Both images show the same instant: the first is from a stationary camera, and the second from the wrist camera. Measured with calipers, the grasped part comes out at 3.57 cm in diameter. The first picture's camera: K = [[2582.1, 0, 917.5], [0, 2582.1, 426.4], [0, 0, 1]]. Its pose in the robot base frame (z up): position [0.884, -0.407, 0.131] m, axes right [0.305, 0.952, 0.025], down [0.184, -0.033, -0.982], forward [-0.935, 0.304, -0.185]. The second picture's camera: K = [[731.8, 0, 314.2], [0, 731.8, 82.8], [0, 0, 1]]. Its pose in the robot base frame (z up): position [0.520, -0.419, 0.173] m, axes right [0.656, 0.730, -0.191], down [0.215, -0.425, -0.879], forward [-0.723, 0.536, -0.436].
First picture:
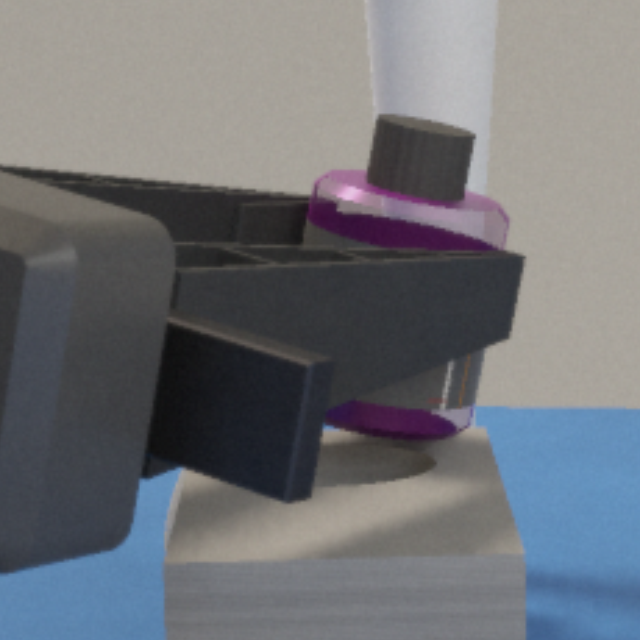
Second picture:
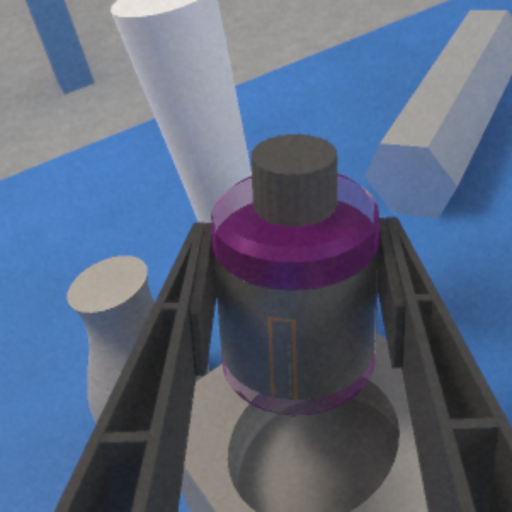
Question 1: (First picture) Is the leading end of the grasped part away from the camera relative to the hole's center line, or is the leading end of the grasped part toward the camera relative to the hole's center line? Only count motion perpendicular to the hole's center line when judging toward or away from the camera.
away

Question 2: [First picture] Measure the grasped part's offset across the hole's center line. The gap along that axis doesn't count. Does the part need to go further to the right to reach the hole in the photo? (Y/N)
N

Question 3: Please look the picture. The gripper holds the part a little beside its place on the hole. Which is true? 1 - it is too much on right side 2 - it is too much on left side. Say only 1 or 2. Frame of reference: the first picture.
1

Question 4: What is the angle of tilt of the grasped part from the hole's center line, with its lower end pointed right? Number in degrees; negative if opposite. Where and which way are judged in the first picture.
-10.7

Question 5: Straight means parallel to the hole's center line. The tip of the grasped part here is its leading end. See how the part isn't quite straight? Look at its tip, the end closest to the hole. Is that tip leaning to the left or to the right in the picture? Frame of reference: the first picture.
Left

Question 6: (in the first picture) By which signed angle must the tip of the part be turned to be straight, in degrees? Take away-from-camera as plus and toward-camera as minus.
-3.0°

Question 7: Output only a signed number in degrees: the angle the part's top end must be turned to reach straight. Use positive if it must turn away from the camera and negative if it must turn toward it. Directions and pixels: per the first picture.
3.0
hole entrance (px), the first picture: [328, 464]
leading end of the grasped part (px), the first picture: [373, 416]
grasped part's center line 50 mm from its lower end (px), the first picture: [421, 151]
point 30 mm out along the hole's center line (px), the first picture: [325, 298]
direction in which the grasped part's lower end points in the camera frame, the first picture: [-0.22, 0.96, 0.19]
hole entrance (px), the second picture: [312, 438]
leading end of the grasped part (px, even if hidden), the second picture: [299, 361]
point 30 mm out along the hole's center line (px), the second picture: [283, 338]
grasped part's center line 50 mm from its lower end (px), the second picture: [294, 173]
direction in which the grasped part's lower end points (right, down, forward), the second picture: [0.01, 0.92, 0.38]
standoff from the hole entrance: 6.1 mm
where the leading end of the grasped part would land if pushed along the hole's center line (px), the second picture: [304, 379]
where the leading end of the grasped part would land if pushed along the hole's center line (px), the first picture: [373, 448]
